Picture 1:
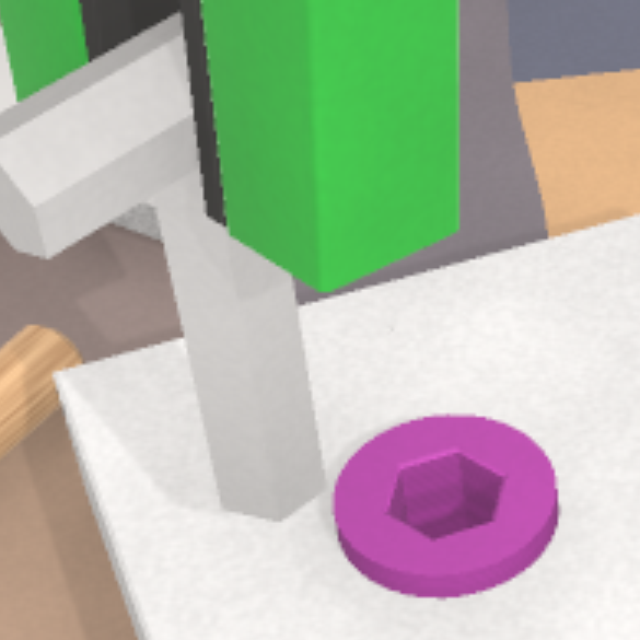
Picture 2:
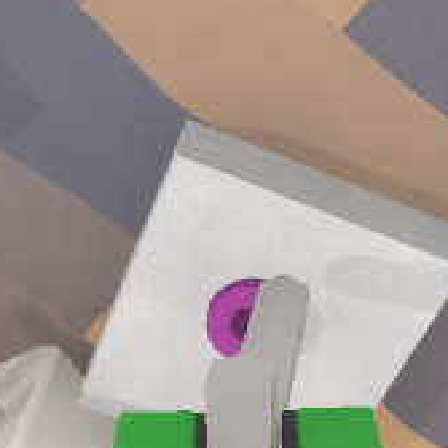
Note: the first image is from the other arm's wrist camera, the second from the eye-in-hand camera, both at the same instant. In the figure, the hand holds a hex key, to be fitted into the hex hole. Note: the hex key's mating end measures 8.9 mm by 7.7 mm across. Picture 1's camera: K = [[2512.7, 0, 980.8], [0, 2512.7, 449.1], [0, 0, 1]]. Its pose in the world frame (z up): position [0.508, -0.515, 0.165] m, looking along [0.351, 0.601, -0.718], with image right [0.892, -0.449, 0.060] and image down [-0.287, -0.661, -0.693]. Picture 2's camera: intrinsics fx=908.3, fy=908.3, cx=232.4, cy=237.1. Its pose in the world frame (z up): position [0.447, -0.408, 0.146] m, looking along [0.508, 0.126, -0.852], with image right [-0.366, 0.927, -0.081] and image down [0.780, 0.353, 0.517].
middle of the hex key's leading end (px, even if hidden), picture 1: [270, 480]
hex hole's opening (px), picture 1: [445, 492]
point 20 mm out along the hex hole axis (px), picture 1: [419, 306]
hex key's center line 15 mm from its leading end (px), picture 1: [246, 352]
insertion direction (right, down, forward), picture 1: [-0.06, 0.69, 0.72]
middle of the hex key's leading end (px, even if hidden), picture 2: [284, 294]
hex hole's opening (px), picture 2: [254, 327]
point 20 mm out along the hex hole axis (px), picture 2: [247, 404]
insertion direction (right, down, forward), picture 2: [0.08, -0.52, 0.85]
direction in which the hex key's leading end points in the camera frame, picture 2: [0.18, -0.47, 0.86]
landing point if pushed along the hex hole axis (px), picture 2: [285, 272]
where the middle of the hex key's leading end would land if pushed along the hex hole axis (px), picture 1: [282, 537]
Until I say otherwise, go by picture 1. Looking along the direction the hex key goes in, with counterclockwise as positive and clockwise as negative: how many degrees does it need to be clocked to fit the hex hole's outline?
-23°
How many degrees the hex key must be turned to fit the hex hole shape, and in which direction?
23° clockwise
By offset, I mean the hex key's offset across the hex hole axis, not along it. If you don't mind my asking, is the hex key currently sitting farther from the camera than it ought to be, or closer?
closer
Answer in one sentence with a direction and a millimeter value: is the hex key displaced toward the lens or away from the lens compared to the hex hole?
It is displaced 1.9 mm toward the lens.
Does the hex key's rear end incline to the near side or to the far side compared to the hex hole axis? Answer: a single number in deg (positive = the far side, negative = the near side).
-6
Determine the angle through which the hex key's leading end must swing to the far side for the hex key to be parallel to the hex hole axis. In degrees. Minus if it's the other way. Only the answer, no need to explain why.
-6
